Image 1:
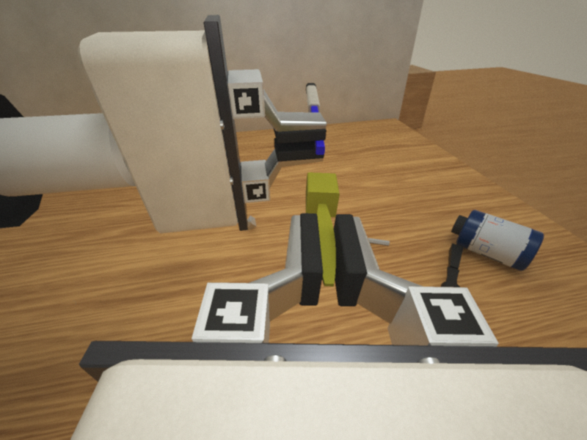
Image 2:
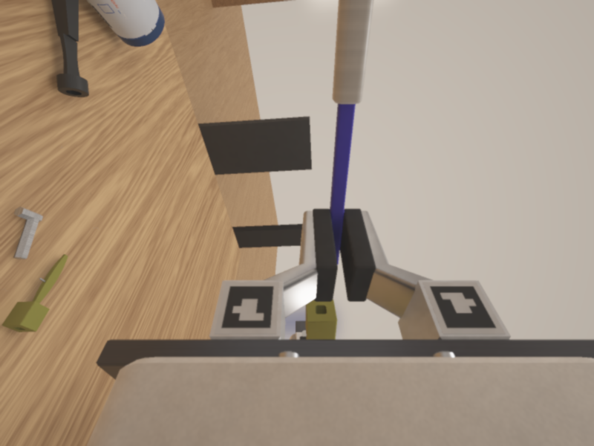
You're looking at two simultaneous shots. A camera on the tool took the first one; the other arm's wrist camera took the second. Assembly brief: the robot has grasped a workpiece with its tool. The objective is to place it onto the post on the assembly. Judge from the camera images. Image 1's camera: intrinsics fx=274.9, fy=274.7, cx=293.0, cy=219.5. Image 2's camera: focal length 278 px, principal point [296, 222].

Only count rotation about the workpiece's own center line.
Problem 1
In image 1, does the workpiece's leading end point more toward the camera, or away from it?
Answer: Away
